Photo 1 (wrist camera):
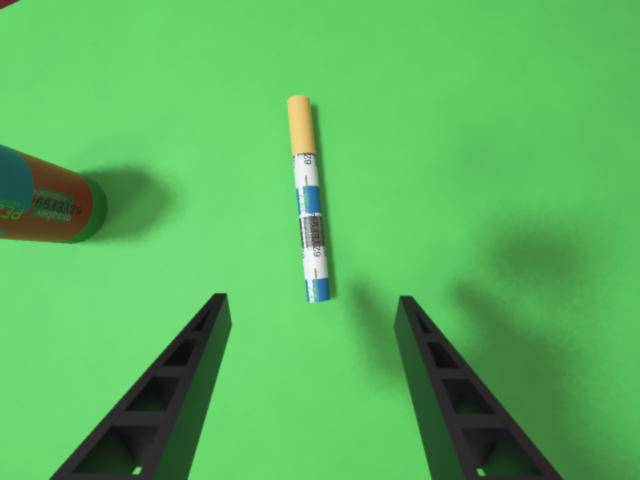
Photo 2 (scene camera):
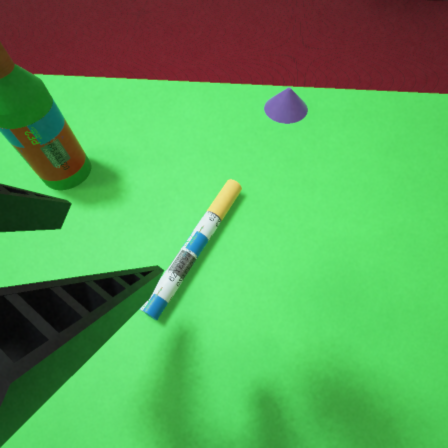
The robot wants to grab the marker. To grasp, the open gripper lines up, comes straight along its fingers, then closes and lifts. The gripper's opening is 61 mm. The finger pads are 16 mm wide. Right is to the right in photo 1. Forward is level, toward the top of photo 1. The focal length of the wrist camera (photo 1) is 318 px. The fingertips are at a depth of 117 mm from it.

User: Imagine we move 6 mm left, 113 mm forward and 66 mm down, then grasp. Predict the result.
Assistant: The fingers miss it, and close on air.

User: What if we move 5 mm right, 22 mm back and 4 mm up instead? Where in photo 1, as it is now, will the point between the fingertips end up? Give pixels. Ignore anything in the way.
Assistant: (327, 377)

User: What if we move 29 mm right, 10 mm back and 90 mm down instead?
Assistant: (358, 304)

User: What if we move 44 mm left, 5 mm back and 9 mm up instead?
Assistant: (182, 330)

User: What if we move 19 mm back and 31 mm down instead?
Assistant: (313, 342)
